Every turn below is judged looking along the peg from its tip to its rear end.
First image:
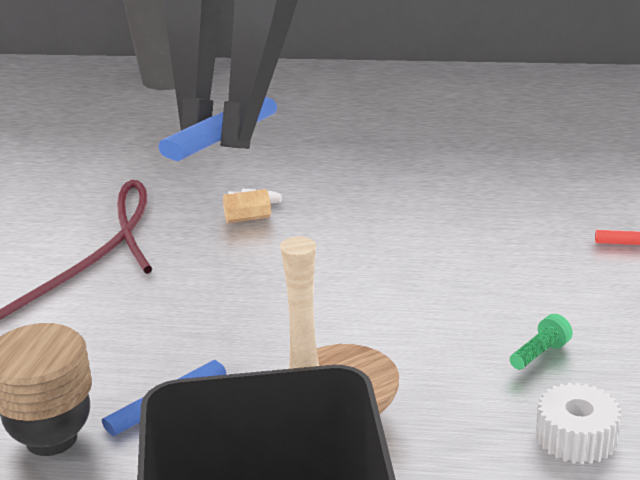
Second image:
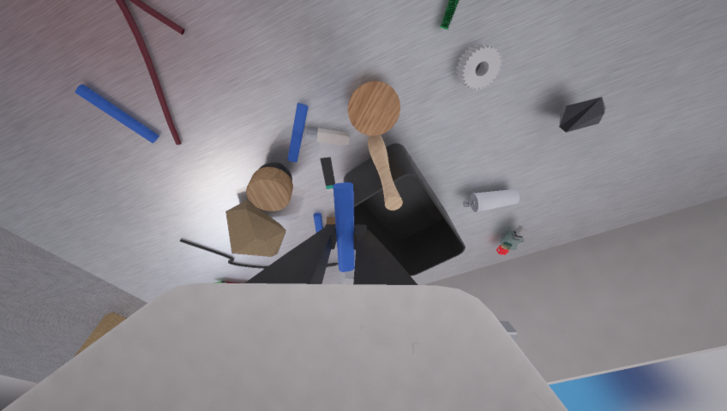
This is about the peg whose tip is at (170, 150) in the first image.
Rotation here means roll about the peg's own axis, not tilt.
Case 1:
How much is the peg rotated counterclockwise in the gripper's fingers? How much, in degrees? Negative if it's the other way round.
-13
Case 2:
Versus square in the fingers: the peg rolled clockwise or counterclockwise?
Clockwise
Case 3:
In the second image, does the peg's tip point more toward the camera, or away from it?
Away
